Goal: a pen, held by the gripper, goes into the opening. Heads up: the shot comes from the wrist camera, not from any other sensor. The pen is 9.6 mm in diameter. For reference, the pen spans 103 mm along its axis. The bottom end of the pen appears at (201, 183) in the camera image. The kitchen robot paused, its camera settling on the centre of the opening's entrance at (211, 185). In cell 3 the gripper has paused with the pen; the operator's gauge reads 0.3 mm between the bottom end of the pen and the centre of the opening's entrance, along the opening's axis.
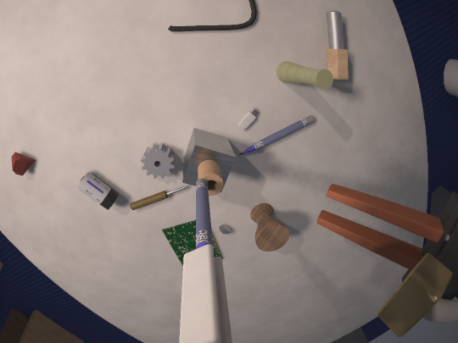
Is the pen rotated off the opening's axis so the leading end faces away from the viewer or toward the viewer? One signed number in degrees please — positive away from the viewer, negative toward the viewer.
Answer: 2.6
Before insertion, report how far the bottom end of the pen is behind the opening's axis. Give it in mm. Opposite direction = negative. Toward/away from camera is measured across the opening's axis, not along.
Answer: -3.5
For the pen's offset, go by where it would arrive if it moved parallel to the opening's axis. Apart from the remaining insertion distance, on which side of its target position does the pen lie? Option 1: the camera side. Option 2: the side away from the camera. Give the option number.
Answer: 1
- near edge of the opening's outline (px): (210, 180)
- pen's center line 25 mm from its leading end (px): (202, 197)
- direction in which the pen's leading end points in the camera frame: [-0.01, -0.37, 0.93]
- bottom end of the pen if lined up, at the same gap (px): (211, 185)
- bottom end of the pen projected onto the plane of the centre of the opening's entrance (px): (201, 182)
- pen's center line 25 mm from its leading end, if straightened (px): (203, 198)
